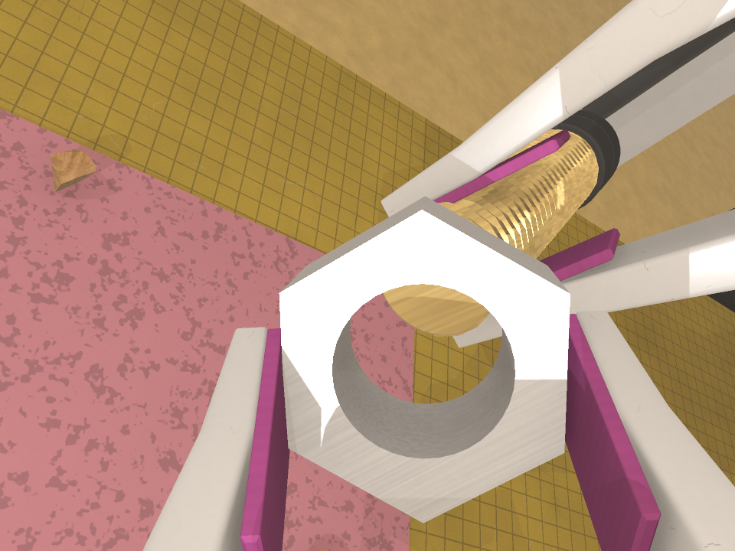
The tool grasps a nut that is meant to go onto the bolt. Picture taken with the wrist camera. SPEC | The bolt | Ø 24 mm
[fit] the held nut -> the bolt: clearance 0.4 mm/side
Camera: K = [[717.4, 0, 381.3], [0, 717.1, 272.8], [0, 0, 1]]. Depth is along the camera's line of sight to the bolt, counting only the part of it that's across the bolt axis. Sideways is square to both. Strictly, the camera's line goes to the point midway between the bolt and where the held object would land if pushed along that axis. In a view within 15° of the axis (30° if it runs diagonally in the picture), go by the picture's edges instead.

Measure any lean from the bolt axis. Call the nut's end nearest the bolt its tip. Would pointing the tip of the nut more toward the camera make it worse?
No
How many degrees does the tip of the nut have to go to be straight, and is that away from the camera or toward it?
22°, toward the camera
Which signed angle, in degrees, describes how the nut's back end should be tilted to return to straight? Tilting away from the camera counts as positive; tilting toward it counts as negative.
+22°
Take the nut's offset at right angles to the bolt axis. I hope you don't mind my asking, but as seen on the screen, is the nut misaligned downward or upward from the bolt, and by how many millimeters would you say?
Downward, 6 mm
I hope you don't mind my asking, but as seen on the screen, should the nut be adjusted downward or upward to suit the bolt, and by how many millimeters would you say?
Upward, 6 mm
